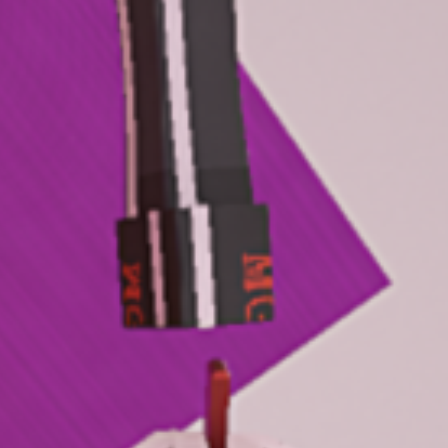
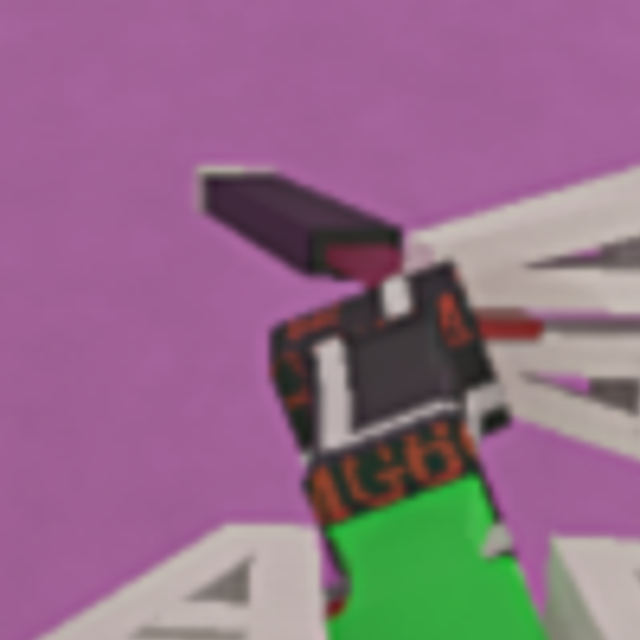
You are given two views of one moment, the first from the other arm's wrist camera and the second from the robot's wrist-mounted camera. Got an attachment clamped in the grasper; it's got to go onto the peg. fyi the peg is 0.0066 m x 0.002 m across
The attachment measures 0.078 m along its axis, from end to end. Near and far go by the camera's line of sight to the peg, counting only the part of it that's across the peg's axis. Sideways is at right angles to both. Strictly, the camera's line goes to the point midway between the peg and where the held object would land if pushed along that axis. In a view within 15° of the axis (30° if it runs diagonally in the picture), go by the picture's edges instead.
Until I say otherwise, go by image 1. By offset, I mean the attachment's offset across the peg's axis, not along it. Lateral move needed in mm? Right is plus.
2.6 mm
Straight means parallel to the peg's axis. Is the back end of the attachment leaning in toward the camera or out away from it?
away
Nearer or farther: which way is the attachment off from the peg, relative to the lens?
Farther
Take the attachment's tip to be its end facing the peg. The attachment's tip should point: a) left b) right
a
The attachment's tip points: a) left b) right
b
